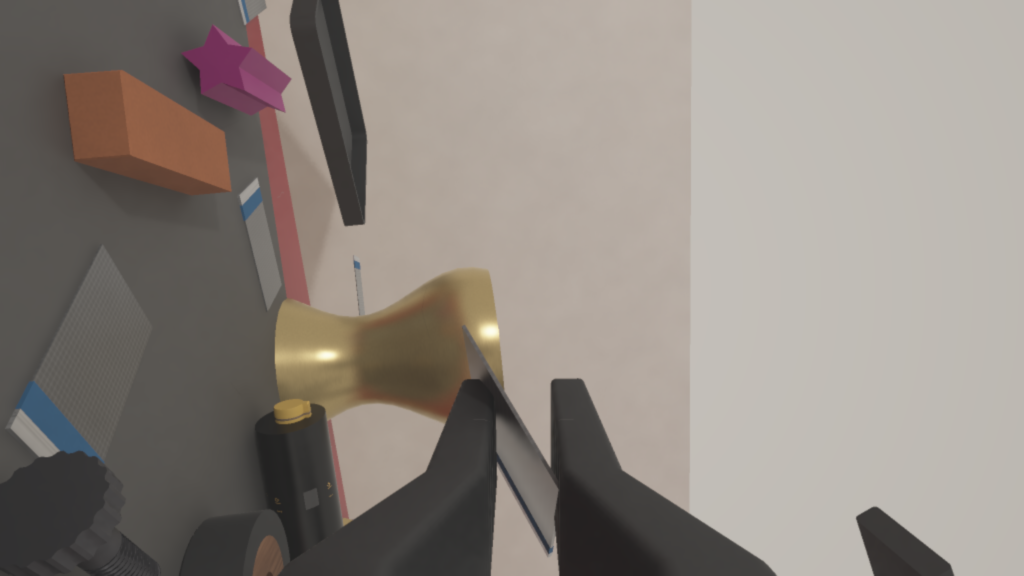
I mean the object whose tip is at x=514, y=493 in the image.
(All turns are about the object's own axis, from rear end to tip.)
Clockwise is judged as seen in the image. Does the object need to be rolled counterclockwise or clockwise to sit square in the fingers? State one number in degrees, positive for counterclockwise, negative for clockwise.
-29.3
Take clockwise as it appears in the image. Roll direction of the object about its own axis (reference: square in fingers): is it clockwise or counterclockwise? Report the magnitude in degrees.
29.3° counterclockwise
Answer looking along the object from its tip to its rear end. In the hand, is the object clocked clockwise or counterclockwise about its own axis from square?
Clockwise
